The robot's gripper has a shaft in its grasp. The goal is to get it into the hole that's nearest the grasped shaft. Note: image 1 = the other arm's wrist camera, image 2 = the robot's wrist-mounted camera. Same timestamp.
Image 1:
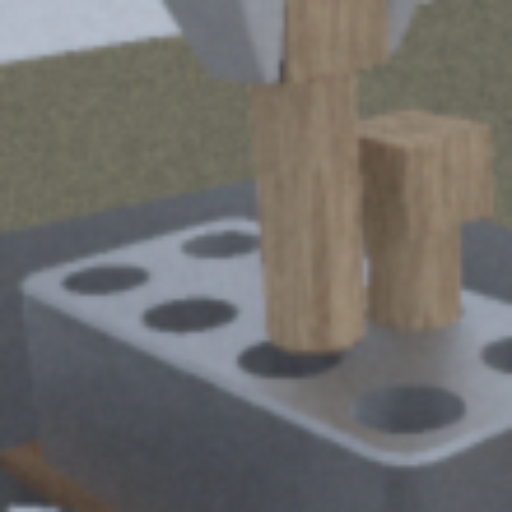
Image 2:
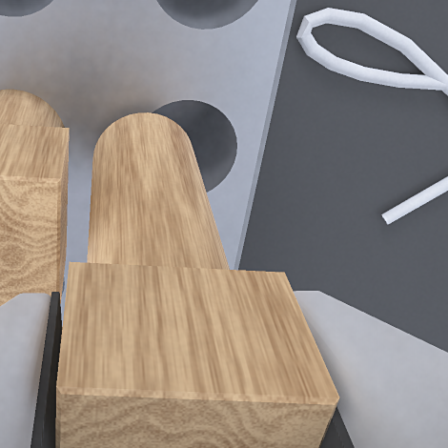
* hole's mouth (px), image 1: [289, 357]
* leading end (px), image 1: [316, 339]
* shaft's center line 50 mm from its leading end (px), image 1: [305, 133]
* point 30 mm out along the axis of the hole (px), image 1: [282, 234]
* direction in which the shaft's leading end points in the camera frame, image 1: [0.07, 0.93, 0.36]
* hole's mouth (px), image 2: [184, 151]
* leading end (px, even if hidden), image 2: [142, 158]
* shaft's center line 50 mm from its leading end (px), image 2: [157, 283]
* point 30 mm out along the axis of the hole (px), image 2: [201, 213]
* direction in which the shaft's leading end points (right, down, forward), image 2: [-0.01, -0.55, 0.83]
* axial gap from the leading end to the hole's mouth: 1 mm
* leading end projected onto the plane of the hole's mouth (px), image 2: [142, 156]
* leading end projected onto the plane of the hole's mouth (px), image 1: [316, 344]
